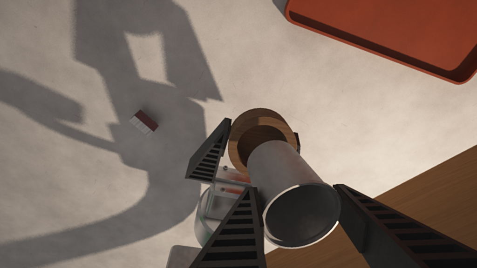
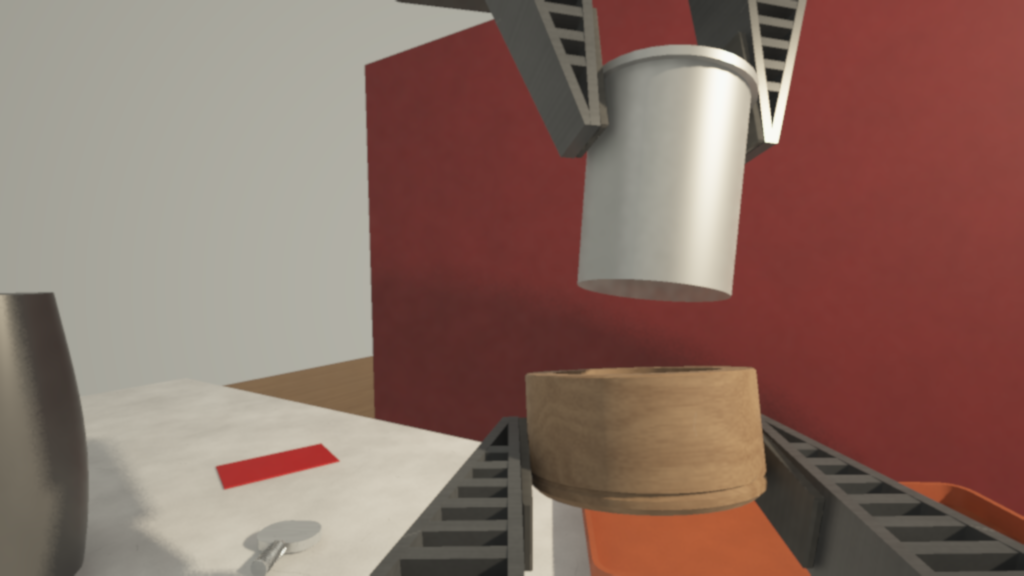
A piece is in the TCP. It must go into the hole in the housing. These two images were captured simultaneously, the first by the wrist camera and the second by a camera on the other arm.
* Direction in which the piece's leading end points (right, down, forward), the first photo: [-0.15, -0.41, 0.90]
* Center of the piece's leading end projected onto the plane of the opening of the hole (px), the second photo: (656, 369)
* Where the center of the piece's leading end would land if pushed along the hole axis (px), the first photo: (268, 151)
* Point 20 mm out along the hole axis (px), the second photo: (628, 282)
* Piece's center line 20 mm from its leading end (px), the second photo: (658, 206)
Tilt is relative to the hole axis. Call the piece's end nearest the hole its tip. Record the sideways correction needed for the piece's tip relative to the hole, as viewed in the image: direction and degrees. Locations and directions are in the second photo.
Right, 9°
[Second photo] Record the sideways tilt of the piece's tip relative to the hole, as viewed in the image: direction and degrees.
Left, 9°
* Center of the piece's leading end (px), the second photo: (651, 291)
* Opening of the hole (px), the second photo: (634, 370)
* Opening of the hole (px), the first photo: (262, 149)
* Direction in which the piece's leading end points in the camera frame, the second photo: [-0.12, 0.99, -0.11]
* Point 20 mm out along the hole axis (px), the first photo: (266, 162)
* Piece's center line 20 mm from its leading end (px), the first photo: (282, 182)
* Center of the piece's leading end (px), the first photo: (272, 163)
